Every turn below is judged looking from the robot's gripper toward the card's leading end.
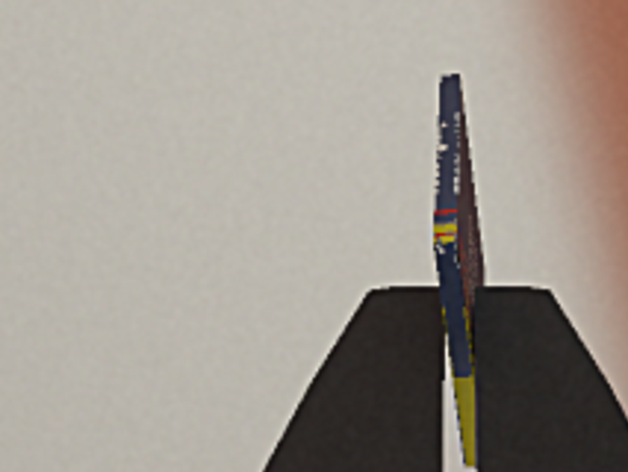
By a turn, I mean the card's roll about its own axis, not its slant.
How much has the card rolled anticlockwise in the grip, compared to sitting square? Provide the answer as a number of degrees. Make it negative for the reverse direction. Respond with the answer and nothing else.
+7
